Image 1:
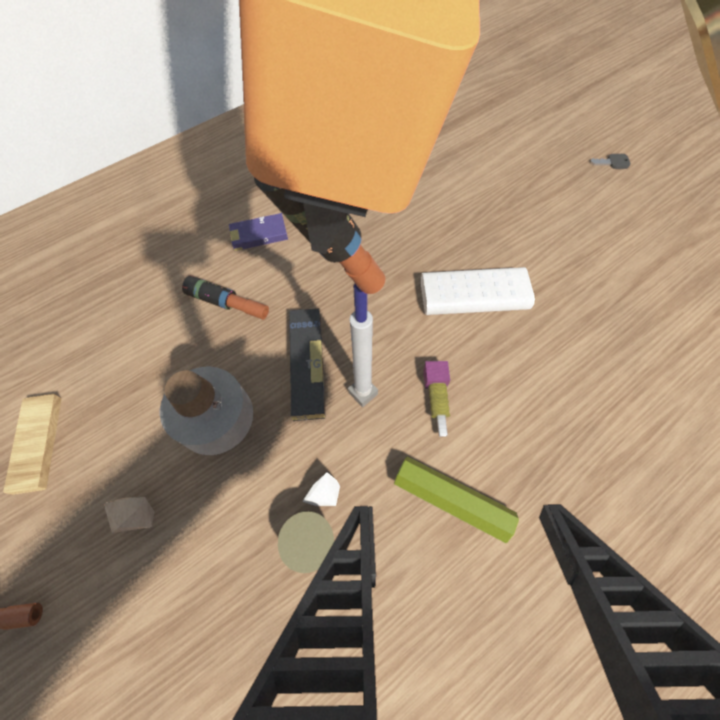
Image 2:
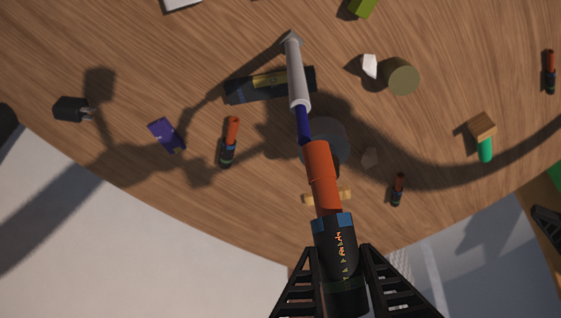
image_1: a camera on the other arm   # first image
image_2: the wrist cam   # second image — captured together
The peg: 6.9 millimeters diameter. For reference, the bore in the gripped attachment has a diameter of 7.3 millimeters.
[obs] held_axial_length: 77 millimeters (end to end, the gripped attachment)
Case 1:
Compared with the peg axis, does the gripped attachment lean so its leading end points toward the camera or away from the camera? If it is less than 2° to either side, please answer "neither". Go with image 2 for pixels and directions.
toward
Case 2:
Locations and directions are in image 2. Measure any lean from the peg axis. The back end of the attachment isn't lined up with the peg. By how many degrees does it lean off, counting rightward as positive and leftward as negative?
+4°
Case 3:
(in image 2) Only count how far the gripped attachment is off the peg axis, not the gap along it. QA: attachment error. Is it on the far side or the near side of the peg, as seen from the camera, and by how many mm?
Near side, 5.5 mm
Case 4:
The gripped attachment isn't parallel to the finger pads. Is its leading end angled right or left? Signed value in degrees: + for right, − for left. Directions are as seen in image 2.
-9
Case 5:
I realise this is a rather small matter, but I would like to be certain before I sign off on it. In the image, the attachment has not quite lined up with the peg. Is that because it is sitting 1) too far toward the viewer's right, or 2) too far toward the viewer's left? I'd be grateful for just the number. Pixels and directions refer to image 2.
1
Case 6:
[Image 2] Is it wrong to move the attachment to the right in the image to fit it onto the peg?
Yes
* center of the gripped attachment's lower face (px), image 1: [372, 281]
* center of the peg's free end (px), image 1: [360, 285]
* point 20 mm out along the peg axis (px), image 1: [359, 258]
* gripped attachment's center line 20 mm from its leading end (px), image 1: [355, 260]
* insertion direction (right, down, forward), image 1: [0.02, 0.43, 0.90]
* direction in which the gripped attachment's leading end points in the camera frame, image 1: [0.39, 0.29, 0.87]
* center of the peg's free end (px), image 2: [304, 143]
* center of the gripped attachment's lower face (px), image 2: [314, 146]
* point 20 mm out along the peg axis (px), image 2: [308, 172]
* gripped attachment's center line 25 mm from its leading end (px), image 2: [326, 197]
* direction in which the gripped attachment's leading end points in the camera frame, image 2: [-0.16, -0.91, 0.37]
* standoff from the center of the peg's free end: 8.8 mm
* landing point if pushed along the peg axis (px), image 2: [312, 133]
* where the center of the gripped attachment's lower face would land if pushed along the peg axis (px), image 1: [372, 292]
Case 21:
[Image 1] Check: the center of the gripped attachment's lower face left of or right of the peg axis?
right
